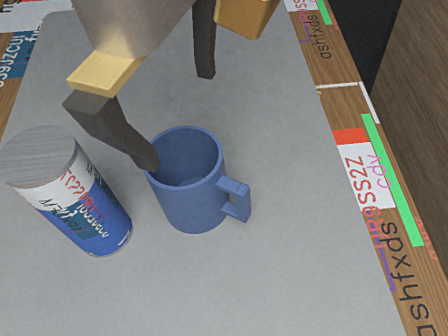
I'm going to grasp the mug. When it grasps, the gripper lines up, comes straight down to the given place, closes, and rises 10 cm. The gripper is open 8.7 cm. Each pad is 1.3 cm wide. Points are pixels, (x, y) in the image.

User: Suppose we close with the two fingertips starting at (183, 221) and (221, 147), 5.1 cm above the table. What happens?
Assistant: It's held firmly, and lifts cleanly.
